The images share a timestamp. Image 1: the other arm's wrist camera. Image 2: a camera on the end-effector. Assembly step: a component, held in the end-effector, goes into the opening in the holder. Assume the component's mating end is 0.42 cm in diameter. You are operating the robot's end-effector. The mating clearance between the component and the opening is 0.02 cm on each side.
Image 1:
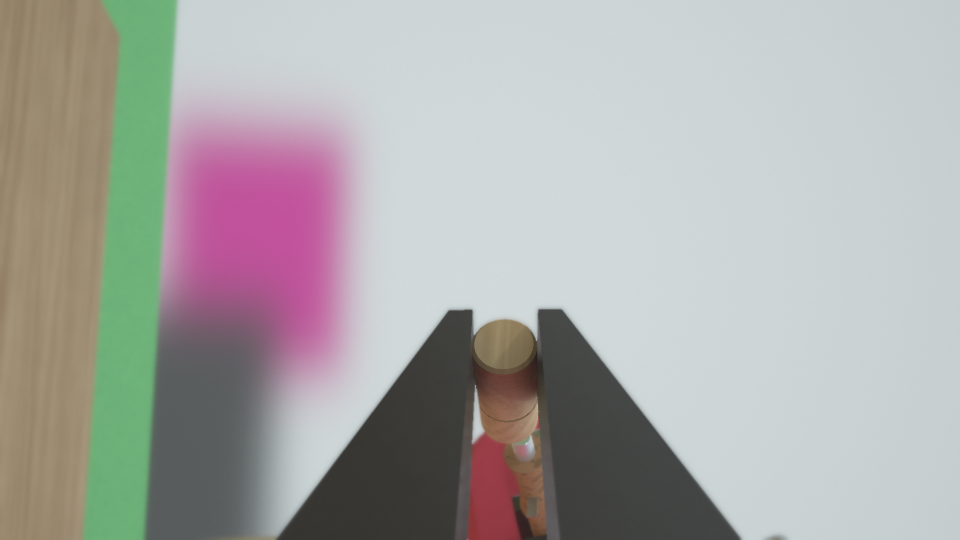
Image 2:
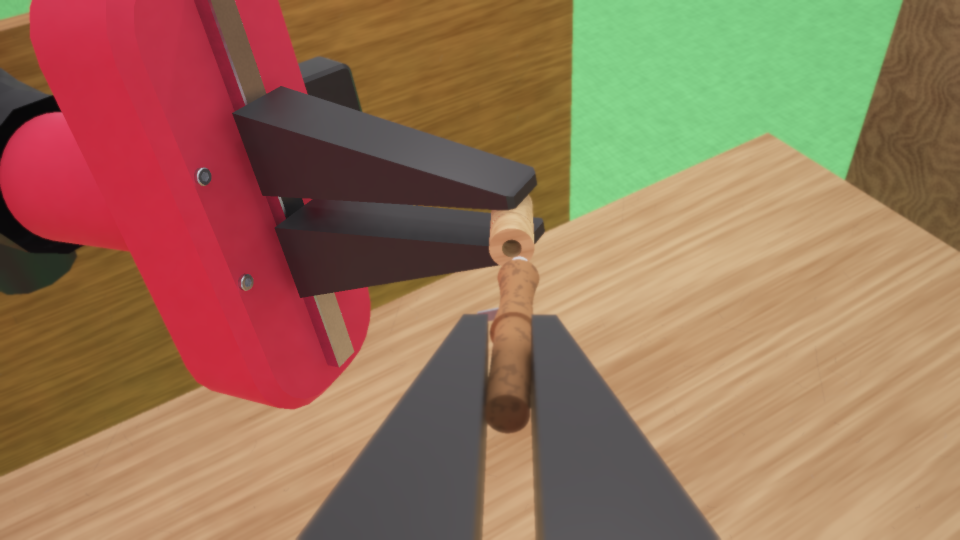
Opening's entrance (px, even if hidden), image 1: (509, 417)
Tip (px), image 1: (520, 436)
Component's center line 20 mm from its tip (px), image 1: (532, 480)
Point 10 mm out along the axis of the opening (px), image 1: (510, 442)
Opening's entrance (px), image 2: (511, 248)
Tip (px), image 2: (519, 265)
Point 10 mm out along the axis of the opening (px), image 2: (511, 270)
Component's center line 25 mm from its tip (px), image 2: (515, 318)
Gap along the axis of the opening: 11.5 mm
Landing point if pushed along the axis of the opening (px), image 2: (519, 240)
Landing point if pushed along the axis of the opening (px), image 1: (518, 407)
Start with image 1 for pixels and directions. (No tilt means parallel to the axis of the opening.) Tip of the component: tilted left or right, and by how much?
Left by 6°
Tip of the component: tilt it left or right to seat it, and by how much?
Right by 6°
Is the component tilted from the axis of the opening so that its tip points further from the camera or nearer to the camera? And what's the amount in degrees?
Further, 2 deg
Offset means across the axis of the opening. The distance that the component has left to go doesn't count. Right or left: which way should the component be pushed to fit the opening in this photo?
It should be pushed to the left.
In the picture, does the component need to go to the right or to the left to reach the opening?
It needs to go to the left.
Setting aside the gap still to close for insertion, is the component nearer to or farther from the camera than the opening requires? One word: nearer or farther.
farther
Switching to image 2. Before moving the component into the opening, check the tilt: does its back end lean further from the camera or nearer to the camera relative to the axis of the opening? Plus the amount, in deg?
Nearer, 6 deg
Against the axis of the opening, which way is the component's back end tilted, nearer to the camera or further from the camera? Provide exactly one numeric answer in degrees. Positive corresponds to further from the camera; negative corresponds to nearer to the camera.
-6
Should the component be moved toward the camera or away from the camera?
away from the camera
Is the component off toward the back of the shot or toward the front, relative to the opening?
Toward the front
